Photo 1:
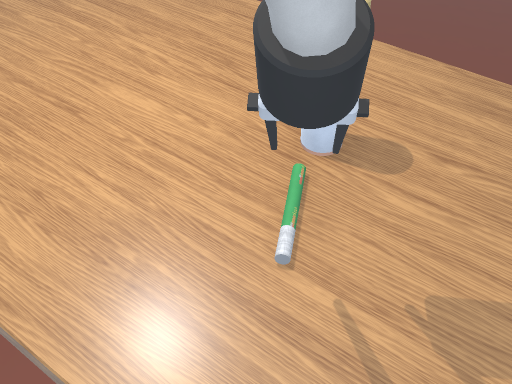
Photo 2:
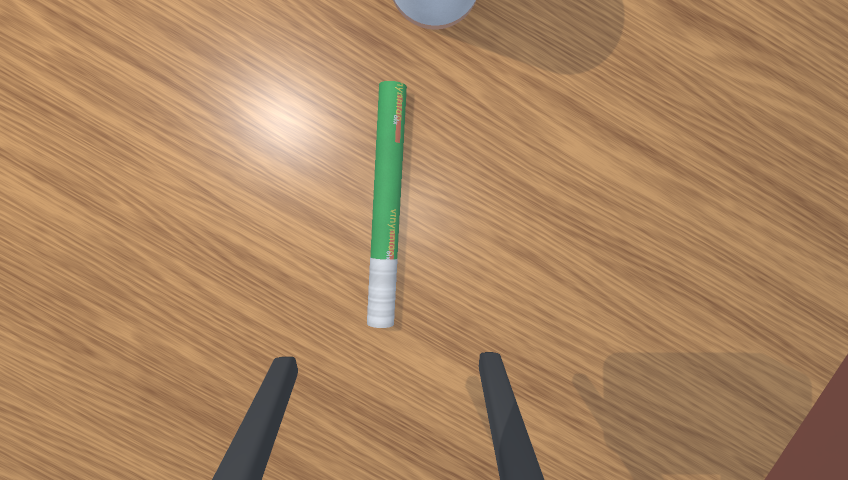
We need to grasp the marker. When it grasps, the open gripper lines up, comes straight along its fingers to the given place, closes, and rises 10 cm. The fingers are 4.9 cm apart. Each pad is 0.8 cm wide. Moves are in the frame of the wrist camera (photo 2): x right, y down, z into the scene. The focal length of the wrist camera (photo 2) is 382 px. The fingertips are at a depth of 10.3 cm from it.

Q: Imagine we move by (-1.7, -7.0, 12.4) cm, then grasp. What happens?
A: It's held firmly, and lifts cleanly.

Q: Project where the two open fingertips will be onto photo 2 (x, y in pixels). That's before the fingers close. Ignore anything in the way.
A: (338, 178) and (420, 177)

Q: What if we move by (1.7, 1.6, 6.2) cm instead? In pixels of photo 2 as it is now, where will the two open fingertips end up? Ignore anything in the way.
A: (385, 355) and (498, 353)

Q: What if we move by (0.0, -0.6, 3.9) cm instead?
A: (331, 314) and (464, 311)

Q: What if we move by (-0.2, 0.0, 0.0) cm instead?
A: (289, 364) and (472, 360)

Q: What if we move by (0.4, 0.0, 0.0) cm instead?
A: (311, 365) and (493, 361)

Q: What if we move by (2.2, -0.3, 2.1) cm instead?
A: (385, 334) and (537, 331)

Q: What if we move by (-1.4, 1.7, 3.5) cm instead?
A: (290, 381) and (426, 378)

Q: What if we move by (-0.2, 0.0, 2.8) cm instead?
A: (317, 337) and (460, 334)
